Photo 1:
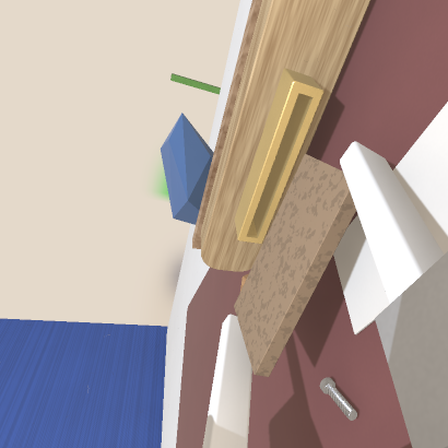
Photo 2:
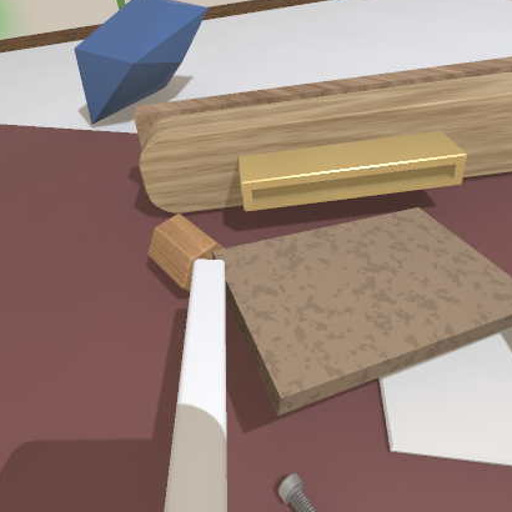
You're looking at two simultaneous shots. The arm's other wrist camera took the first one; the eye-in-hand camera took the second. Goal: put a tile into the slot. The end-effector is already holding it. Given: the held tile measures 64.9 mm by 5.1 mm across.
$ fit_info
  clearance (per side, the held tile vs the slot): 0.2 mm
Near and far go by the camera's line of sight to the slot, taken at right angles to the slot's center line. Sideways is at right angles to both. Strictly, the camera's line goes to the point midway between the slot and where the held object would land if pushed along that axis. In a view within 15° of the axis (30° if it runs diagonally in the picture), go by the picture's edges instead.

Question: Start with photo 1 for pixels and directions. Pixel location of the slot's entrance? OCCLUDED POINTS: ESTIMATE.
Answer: (275, 175)

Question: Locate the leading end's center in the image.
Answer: (273, 236)

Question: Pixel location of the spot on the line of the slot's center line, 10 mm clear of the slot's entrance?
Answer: (280, 189)

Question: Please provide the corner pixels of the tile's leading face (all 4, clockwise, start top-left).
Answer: (304, 153), (316, 159), (245, 308), (233, 305)

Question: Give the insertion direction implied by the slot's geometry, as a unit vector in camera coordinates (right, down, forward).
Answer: [-0.19, -0.63, 0.75]

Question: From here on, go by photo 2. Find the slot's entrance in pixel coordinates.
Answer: (353, 184)

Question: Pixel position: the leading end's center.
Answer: (324, 234)

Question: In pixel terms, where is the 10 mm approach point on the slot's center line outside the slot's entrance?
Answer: (363, 203)

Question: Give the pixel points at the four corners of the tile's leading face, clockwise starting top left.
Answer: (212, 250), (418, 206), (413, 220), (211, 266)

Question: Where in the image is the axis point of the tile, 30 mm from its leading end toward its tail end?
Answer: (400, 320)

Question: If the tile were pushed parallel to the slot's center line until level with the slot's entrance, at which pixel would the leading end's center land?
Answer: (308, 190)

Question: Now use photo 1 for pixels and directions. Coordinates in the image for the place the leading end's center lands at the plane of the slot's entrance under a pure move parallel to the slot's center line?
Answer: (264, 205)

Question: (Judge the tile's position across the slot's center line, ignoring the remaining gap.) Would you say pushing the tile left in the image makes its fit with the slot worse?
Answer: Yes

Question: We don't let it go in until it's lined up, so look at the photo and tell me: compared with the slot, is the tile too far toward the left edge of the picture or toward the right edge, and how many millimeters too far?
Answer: Toward the left edge, 7.8 mm

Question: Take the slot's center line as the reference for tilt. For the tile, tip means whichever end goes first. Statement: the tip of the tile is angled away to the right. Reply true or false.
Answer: false

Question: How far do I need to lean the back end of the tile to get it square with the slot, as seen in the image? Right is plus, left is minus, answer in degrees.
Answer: -10°

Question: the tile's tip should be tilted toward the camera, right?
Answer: yes

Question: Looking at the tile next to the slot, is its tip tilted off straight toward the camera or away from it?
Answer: Its tip is tilted off away from the camera.

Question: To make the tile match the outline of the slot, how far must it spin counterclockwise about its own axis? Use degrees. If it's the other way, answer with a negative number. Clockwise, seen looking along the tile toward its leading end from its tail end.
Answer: 10

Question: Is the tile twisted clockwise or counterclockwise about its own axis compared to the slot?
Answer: clockwise

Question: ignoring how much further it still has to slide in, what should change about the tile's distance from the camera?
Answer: make it closer

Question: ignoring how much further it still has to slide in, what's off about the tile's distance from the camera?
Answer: it's too far
